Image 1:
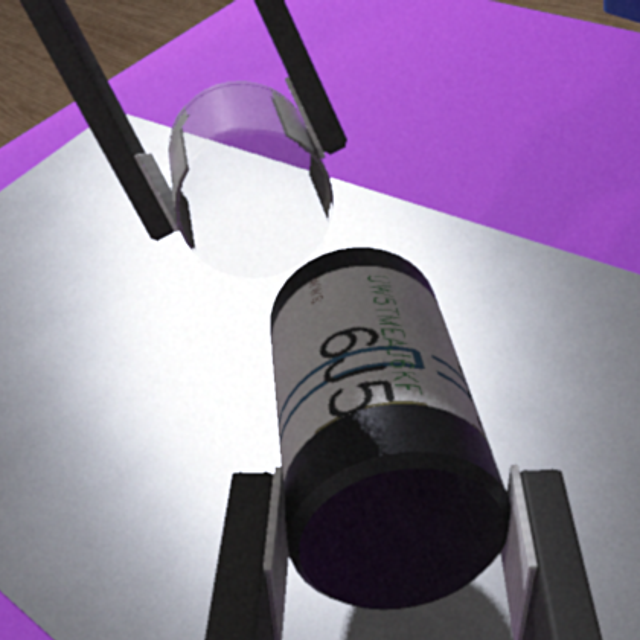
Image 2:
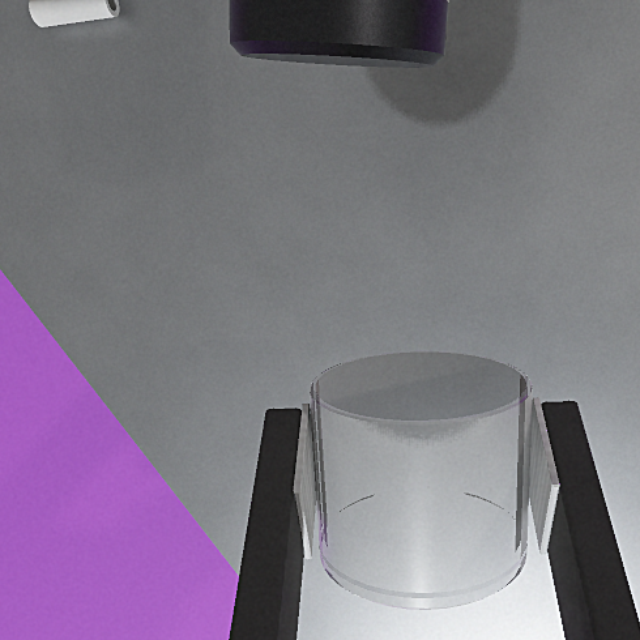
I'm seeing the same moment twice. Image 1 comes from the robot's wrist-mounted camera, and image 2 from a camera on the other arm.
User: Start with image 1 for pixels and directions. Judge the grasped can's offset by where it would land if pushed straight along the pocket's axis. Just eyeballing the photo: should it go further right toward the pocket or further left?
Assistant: It should go further left.
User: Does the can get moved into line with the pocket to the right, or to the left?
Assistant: left
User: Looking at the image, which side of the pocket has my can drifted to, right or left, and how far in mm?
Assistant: Right, 16 mm
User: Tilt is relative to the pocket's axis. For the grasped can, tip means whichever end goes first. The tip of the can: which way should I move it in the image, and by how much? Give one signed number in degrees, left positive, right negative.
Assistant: 5°
